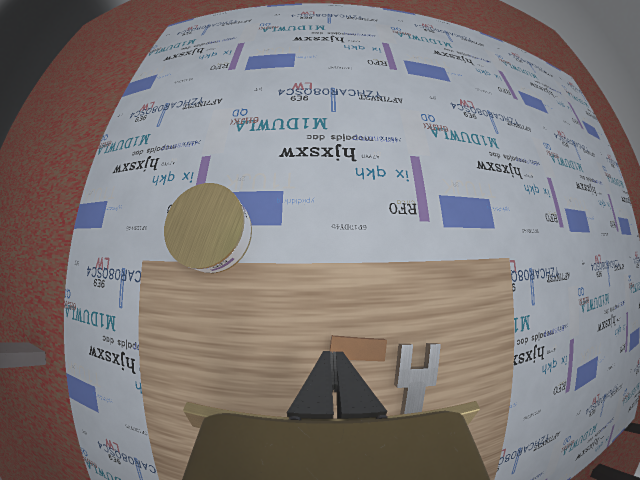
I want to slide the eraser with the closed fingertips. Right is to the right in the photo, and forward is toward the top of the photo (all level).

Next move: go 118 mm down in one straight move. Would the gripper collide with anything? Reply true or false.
true
